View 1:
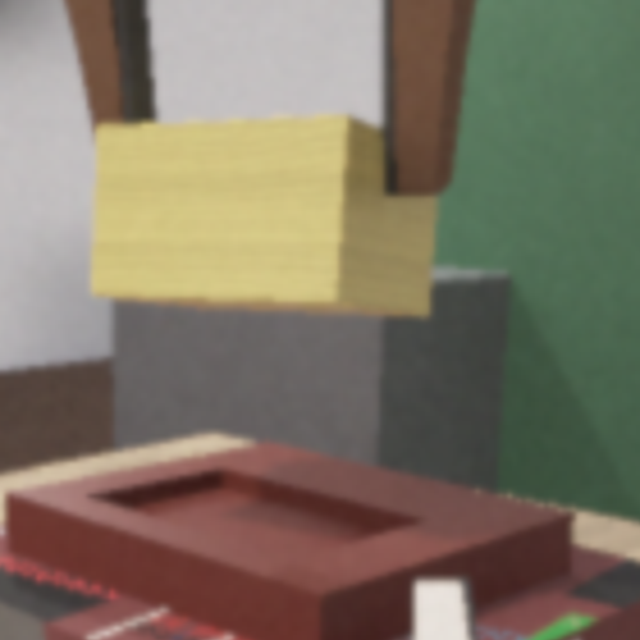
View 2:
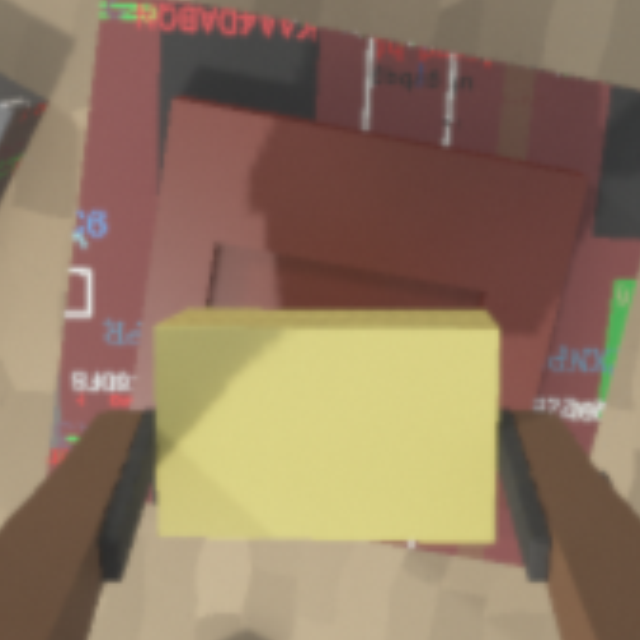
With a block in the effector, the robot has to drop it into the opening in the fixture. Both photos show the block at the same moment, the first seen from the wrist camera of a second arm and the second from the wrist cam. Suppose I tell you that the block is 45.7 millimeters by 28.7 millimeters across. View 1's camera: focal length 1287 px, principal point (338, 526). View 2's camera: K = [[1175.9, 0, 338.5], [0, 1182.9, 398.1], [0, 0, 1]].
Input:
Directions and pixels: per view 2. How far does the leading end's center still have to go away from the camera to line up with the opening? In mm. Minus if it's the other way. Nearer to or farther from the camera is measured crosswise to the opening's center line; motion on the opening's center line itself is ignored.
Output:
1
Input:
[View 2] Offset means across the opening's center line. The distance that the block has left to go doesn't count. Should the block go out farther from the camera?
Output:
Yes
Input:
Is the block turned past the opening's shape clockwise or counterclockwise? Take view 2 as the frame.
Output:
counterclockwise
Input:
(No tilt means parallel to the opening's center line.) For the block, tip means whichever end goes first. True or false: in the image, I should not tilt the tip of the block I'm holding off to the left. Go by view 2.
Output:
False
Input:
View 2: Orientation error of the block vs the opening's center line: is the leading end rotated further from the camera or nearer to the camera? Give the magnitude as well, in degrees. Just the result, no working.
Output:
Further, 8°
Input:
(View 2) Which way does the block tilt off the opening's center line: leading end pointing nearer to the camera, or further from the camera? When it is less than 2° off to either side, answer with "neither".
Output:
Further
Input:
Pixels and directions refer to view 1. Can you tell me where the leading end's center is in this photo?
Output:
(260, 306)
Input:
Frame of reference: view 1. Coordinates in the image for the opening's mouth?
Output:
(252, 507)
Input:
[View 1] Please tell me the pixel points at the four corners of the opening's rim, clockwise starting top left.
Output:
(82, 495), (222, 467), (429, 520), (291, 560)
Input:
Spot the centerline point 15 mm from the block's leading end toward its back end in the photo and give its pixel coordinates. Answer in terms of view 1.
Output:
(265, 210)
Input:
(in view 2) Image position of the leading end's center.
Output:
(335, 402)
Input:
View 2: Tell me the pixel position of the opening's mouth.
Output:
(335, 353)
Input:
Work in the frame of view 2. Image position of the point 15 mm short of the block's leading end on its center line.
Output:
(330, 420)
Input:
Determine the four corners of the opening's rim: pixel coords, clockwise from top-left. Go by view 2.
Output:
(215, 241), (486, 291), (448, 458), (189, 412)
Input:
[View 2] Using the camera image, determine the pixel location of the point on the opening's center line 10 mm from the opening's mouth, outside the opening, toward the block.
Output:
(335, 368)
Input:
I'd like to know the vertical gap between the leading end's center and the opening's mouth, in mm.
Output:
33 mm
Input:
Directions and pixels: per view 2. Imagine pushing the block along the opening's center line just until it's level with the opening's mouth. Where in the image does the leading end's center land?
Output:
(336, 347)
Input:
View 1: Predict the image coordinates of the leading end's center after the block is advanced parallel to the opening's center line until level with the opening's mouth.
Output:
(257, 506)
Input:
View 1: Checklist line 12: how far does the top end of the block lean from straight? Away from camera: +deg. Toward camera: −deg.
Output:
8°
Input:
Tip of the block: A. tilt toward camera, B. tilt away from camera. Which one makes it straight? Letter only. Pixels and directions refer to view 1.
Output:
B
